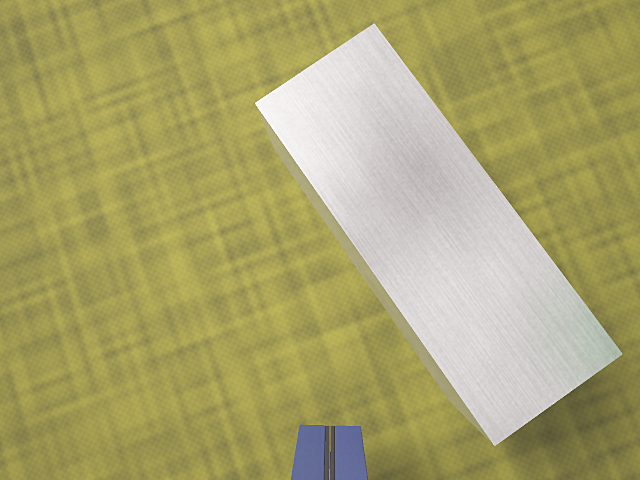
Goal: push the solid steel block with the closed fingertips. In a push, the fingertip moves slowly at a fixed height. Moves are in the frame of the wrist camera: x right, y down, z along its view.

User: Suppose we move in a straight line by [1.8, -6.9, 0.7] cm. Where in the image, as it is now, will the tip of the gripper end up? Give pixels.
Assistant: [399, 174]

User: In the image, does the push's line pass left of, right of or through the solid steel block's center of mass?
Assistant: Left of it

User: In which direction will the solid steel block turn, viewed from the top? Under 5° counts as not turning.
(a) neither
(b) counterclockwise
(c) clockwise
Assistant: c

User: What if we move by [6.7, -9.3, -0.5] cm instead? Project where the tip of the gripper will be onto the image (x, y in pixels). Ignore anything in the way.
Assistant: [616, 65]

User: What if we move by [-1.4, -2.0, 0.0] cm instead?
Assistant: [274, 370]
